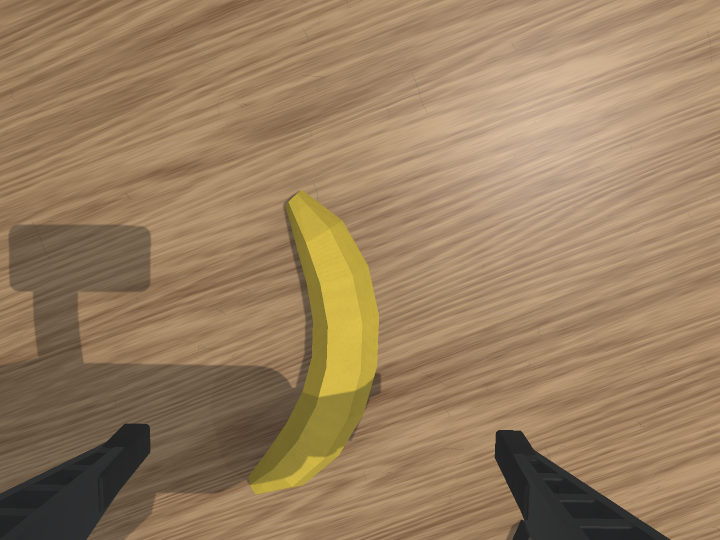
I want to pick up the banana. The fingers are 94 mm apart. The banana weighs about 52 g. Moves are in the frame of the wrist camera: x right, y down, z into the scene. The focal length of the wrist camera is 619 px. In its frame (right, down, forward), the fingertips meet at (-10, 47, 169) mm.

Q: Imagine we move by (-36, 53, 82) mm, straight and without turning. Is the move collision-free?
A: Yes.
